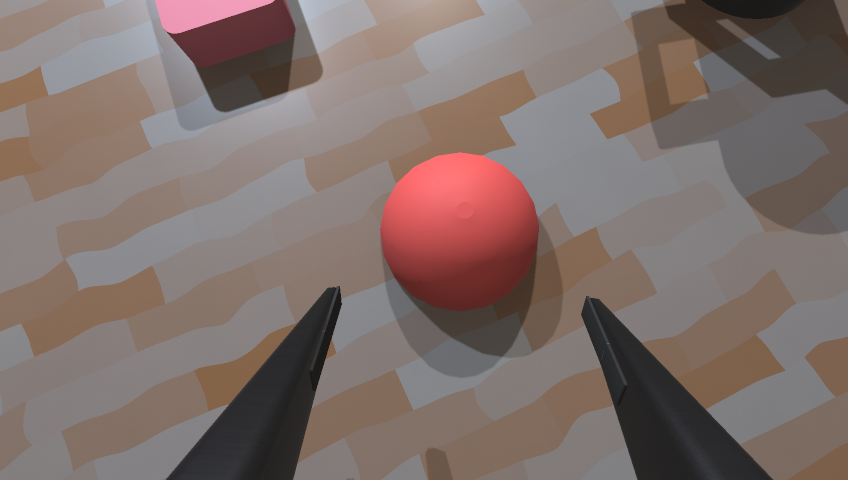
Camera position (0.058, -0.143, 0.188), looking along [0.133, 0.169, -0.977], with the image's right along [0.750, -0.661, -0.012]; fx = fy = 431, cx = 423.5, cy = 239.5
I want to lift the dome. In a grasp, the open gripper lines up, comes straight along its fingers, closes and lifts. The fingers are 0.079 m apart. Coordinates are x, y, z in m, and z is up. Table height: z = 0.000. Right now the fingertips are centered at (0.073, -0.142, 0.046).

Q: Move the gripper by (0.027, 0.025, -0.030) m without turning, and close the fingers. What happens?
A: It's held firmly, and lifts cleanly.

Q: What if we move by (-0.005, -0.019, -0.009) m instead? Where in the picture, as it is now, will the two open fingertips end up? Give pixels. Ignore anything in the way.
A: (370, 349) and (605, 360)

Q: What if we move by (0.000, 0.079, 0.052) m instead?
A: (92, 29) and (419, 39)

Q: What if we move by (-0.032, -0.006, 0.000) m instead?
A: (275, 376) and (526, 388)

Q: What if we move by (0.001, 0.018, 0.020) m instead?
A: (290, 238) and (565, 249)
